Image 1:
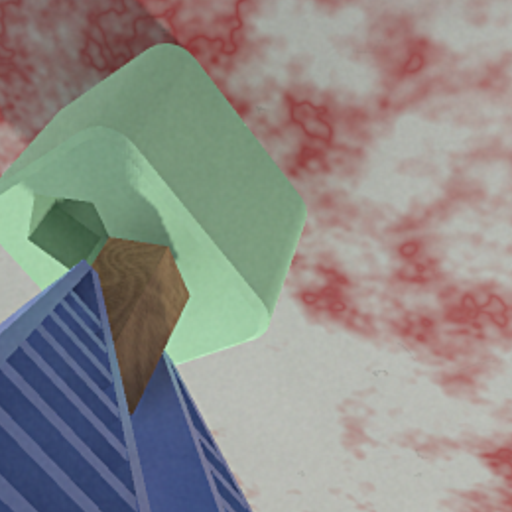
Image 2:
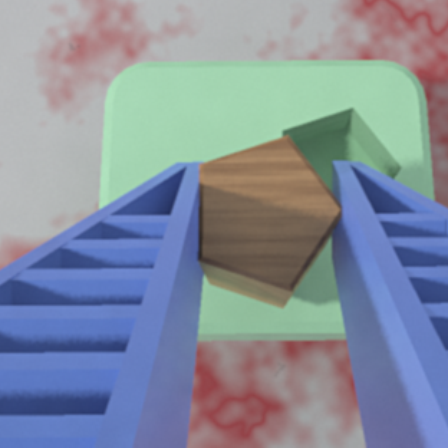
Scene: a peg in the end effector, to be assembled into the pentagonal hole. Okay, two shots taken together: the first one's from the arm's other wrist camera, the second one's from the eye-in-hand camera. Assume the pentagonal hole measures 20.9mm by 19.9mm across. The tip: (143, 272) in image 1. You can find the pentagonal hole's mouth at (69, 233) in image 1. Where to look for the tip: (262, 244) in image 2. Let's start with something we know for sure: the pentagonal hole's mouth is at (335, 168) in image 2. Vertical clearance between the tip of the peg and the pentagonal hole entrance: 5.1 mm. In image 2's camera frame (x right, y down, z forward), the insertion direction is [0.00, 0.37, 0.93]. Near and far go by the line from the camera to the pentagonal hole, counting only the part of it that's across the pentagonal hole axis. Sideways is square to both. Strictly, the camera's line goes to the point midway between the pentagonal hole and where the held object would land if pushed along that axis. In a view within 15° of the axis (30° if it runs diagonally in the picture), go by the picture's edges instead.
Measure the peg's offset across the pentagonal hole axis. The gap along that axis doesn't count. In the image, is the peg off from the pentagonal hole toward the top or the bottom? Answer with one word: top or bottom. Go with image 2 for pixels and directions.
bottom
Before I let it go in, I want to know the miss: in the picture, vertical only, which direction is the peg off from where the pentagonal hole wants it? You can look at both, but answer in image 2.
Down
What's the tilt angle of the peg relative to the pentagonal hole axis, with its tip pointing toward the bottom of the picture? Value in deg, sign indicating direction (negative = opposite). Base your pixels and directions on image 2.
0
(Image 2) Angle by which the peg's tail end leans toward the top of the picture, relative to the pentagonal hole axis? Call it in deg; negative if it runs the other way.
0
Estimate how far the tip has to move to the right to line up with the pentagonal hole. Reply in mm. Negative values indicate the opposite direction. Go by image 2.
12.4
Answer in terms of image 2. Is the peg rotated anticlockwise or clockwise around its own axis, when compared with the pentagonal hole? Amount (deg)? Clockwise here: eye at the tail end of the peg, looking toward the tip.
0°
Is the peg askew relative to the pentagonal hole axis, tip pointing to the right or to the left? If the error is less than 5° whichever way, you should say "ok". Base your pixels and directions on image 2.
ok
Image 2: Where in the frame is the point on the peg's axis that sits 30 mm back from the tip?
(264, 212)
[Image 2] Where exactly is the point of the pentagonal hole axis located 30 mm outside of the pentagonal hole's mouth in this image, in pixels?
(355, 121)
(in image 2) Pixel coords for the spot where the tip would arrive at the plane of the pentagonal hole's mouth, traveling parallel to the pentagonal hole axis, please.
(261, 248)
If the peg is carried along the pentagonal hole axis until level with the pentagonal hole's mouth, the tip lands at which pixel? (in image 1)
(152, 256)
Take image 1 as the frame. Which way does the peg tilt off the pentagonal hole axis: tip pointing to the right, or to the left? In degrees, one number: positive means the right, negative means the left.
0
